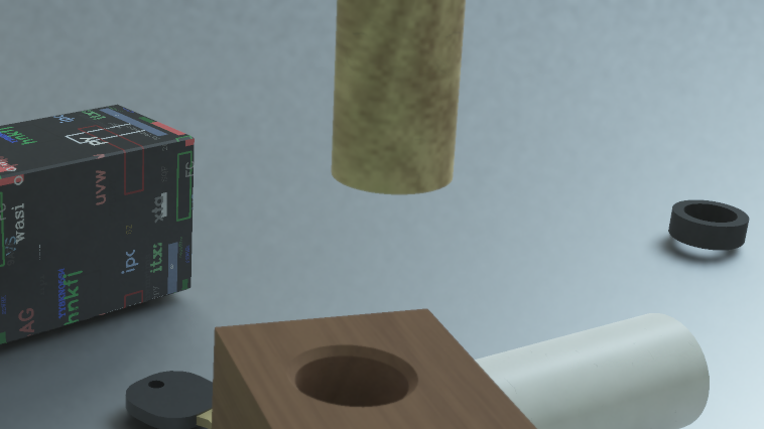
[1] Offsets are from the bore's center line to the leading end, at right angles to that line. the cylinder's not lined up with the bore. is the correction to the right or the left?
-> to the left
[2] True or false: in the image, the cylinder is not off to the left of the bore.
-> True
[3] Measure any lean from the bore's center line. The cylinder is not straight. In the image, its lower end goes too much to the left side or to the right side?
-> right
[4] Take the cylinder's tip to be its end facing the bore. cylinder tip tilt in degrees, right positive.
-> 2
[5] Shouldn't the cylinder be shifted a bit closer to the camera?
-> No
